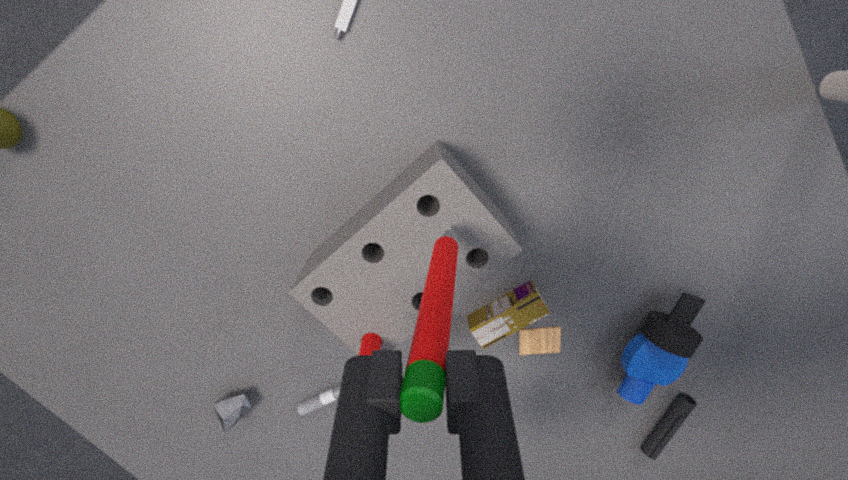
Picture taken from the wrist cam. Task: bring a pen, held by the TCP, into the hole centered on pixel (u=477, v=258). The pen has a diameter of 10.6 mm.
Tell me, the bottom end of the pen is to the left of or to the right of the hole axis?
Left
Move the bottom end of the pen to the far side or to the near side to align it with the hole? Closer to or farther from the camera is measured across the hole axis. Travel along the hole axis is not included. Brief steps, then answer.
Leading end at (449, 227), hole at (477, 258)
Gap along the axis ≈ 3.2 mm
Pushed straight in, it lands at (448, 225)
Its miss has a component of 38.7 px to the near side
Scale that way ≈ 1.87 px/mm
Offset = 38.7 / 1.87 = 20.7 mm
Answer: Far side
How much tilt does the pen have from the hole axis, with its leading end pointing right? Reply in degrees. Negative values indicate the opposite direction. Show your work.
Leading end at (449, 227)
50 mm back along its center line: (441, 273)
If it were straight, that would be at (456, 273)
The difference has a component of 14.0 px left
At about 2.66 px/mm, that's 14.0 / 2.66 = 5.3 mm
Its tail end leans asin(5.3 / 50) = 6° that way, so its leading end points right
Answer: 6
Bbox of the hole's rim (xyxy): [466, 248, 488, 268]
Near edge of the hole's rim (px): (475, 249)
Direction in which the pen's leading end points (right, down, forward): [0.11, -0.37, 0.92]
